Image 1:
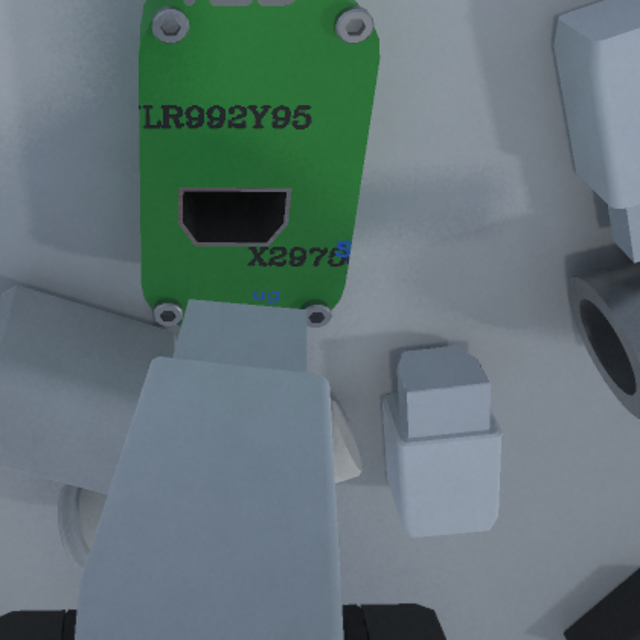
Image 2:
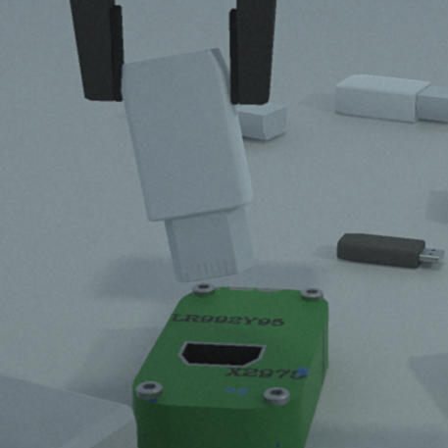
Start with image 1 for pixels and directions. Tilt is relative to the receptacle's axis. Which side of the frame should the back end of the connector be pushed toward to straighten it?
Right
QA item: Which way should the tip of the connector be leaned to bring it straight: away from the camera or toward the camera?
The tip should be leaned 12.5° toward the camera.
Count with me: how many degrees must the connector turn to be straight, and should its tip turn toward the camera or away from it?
12.5 degrees, toward the camera.
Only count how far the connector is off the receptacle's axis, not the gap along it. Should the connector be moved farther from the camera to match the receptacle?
No
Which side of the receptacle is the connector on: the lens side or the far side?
the far side
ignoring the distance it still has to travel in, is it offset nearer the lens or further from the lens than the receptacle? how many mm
further from the lens, 4.8 mm
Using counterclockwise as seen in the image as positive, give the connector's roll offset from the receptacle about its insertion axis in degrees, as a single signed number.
4.0
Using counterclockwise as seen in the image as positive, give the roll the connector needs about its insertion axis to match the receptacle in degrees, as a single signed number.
-4.0
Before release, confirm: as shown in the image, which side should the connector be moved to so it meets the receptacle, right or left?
Right
